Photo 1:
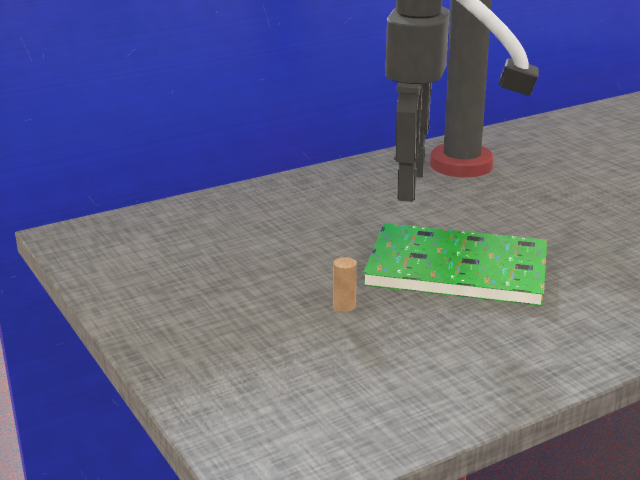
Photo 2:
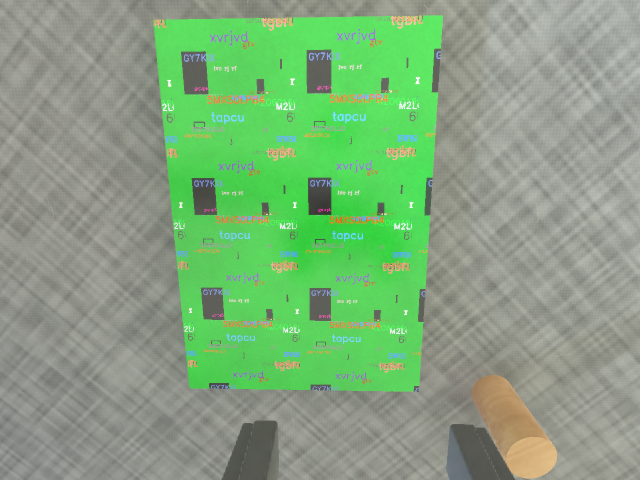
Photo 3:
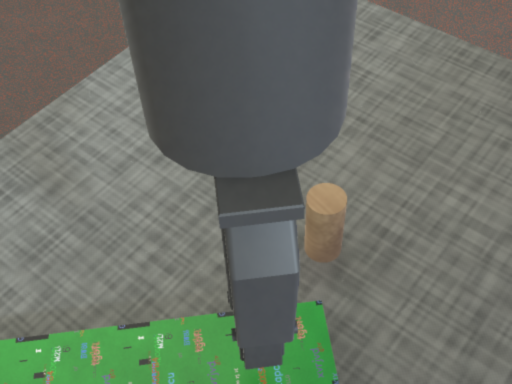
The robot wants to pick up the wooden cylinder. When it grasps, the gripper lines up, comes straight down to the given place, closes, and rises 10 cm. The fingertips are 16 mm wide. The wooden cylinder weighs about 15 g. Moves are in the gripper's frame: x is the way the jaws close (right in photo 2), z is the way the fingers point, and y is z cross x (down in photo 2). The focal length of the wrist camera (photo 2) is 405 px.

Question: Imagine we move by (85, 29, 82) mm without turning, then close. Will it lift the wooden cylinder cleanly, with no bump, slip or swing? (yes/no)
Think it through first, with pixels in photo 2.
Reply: Open fingertips: (456, 380) and (562, 382)
Their height above the table: 25 mm
Way in: clear.
Between the pads: nothing. They close 4 mm to the side of it.
Answer: no

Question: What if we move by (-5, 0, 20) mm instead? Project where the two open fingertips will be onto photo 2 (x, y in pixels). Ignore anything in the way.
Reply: (273, 404) and (420, 407)

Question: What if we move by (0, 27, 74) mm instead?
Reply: (298, 383) and (405, 385)

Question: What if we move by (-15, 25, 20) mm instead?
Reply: (250, 458) and (391, 461)

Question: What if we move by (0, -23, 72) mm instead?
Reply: (296, 296) and (410, 297)

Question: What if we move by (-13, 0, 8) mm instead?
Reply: (245, 426) and (403, 429)
